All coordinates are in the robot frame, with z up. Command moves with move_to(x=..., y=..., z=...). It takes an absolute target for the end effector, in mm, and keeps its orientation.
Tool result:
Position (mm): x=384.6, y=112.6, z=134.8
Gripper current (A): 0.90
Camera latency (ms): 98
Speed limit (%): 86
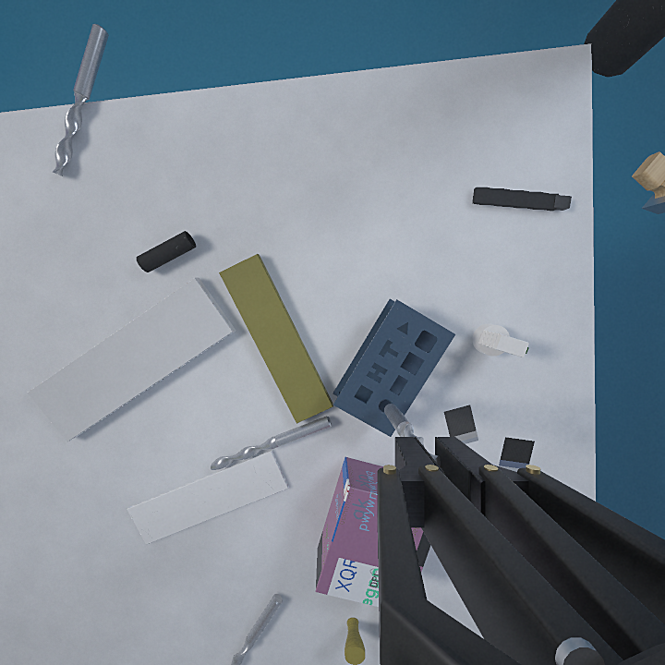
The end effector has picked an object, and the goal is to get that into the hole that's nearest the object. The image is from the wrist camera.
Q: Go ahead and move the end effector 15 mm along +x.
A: move_to(x=399.6, y=112.6, z=134.8)
